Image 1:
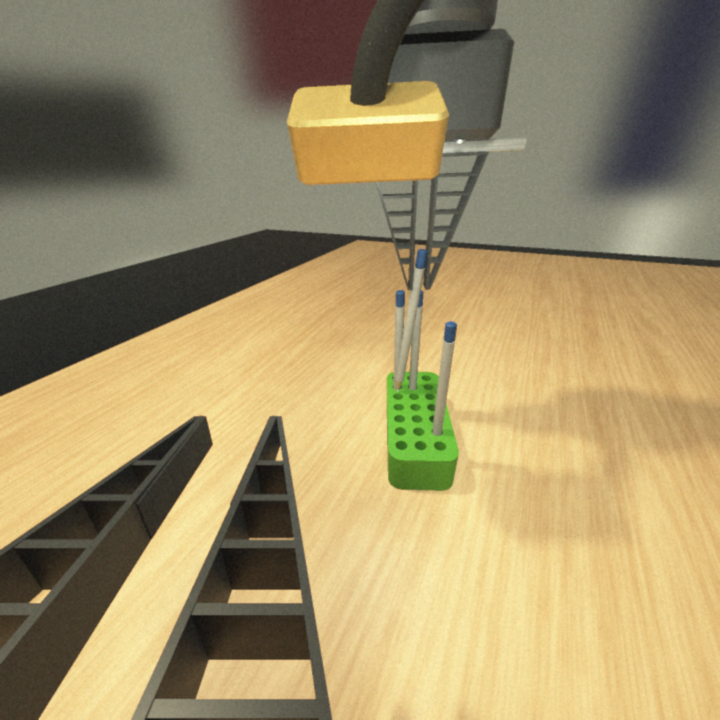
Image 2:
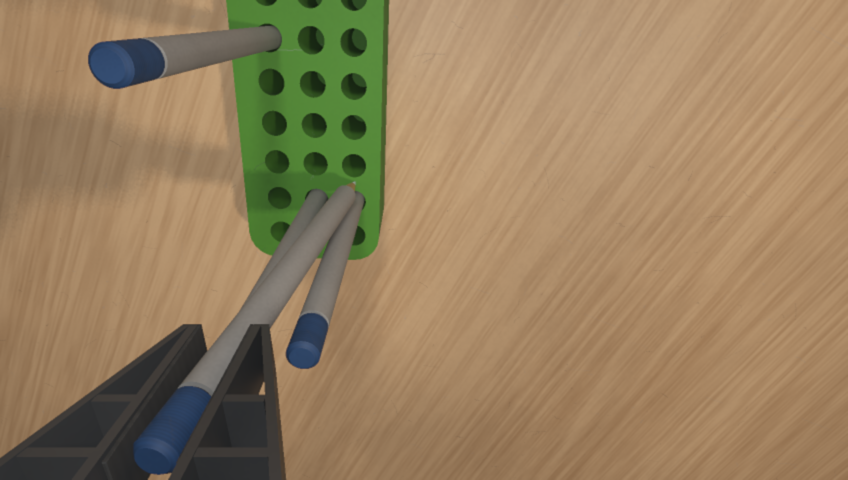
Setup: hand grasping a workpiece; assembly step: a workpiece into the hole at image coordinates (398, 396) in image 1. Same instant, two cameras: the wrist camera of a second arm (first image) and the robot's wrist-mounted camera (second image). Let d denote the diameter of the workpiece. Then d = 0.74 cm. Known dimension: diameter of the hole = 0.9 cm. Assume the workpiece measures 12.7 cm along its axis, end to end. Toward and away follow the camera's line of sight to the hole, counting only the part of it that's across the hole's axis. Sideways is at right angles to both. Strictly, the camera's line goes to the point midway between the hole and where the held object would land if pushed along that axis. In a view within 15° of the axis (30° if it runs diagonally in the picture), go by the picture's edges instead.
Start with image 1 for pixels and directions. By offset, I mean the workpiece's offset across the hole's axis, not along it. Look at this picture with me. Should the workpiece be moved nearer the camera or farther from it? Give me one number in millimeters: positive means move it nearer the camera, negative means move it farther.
+6.4 mm
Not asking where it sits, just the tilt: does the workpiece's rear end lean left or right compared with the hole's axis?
Right
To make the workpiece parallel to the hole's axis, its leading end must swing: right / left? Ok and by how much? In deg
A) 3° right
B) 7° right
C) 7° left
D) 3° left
B
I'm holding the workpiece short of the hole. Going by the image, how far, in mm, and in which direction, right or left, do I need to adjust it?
0.7 mm, right
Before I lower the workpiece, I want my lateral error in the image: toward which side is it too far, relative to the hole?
The left.
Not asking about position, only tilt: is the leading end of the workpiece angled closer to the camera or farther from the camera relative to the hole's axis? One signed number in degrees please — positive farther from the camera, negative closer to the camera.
-1
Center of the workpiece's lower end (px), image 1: [397, 392]
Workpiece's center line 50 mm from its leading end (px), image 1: [405, 344]
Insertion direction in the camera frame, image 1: [0.04, 0.84, 0.54]
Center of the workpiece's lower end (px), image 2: [354, 182]
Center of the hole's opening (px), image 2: [354, 165]
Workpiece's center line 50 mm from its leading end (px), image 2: [314, 238]
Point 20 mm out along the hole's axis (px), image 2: [346, 182]
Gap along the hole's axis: 0.2 mm
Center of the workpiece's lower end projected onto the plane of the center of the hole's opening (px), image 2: [354, 182]
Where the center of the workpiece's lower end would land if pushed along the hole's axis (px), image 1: [397, 392]
